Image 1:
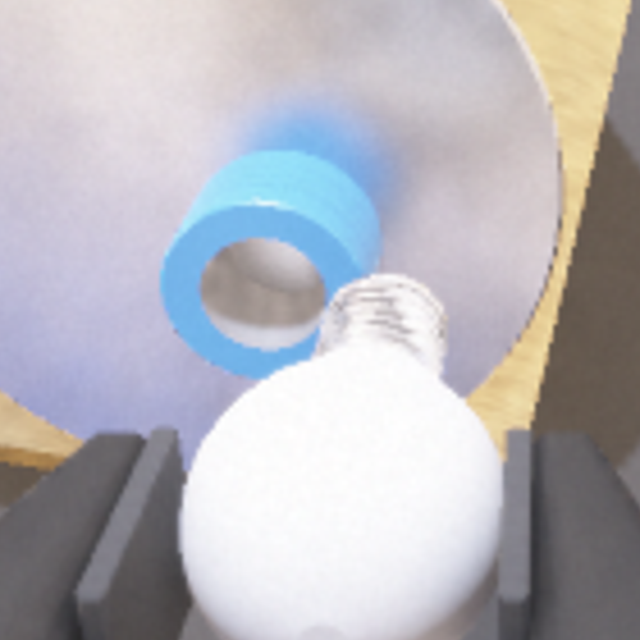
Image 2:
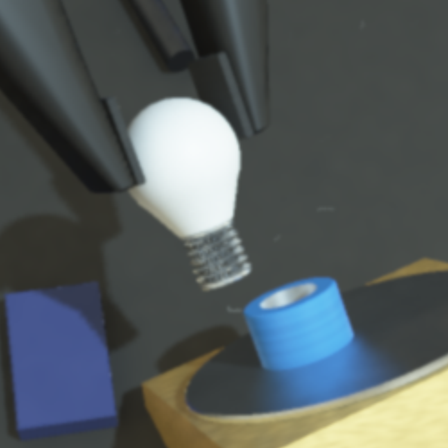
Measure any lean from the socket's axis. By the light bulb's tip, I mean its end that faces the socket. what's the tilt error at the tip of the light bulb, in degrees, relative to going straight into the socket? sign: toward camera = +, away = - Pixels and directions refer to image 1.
+2°

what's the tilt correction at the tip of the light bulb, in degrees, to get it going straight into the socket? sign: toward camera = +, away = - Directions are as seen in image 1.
-2°

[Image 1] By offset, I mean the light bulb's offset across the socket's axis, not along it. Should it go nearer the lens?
No

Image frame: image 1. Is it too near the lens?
Yes

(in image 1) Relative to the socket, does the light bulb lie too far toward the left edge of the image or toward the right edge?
It lies too far toward the right edge.
